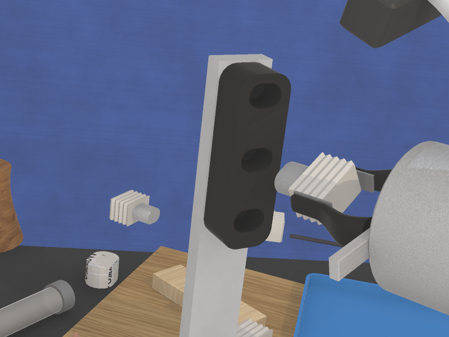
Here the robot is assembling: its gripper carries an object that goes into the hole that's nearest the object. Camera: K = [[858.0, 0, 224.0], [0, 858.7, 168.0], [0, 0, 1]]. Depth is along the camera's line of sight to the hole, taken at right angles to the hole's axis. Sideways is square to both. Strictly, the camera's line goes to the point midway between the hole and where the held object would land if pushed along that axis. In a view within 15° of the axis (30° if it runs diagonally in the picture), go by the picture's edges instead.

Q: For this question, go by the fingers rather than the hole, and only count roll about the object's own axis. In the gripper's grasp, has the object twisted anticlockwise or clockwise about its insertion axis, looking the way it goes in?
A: Anticlockwise
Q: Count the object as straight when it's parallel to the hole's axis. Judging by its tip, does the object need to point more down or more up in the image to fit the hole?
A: up
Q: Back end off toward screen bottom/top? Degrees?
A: Toward screen top, 12.9°
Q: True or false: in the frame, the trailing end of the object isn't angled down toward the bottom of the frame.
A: True
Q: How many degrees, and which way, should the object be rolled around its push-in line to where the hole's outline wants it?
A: 29.8° clockwise.
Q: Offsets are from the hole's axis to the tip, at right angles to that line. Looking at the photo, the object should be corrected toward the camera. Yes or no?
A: Yes
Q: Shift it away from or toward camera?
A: Toward
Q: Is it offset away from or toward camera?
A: Away
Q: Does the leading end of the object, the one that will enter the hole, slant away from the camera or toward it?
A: toward
